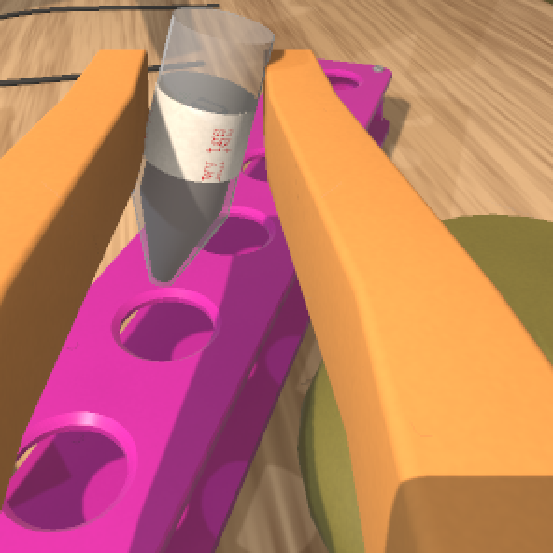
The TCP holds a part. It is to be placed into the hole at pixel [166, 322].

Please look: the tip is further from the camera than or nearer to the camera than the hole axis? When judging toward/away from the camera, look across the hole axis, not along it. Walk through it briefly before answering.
Tip at (161, 279), hole at (166, 322)
Gap along the axis ≈ 21.1 mm
Pushed straight in, it lands at (163, 384)
Its miss has a component of 61.9 px nearer to the camera
Scale that way ≈ 3.73 px/mm
Offset = 61.9 / 3.73 = 16.6 mm
Answer: nearer
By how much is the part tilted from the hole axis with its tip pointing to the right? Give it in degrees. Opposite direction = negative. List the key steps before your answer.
Tip at (161, 279)
30 mm back along its center line: (200, 120)
If it were straight, that would be at (157, 117)
The difference has a component of 43.0 px to the right
At about 6.1 px/mm, that's 43.0 / 6.1 = 7.0 mm
Its rear end leans asin(7.0 / 30) = 13° that way, so its tip points to the left
Answer: -13
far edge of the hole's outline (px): (165, 292)
